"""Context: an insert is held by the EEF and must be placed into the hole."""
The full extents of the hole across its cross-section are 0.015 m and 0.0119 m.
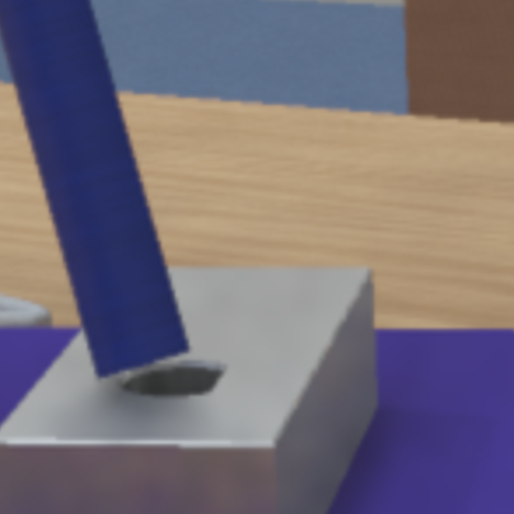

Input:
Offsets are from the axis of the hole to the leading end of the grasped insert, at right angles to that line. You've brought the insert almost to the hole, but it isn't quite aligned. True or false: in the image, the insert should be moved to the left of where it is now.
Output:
False
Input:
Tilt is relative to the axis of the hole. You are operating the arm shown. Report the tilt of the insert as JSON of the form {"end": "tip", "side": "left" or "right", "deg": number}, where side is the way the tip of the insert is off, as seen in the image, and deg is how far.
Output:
{"end": "tip", "side": "right", "deg": 13.7}
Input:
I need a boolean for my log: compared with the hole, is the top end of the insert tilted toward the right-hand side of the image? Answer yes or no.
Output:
no
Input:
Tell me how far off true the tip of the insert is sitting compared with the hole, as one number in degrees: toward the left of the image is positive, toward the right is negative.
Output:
-13.7°
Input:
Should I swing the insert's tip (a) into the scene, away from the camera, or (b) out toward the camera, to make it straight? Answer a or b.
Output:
a
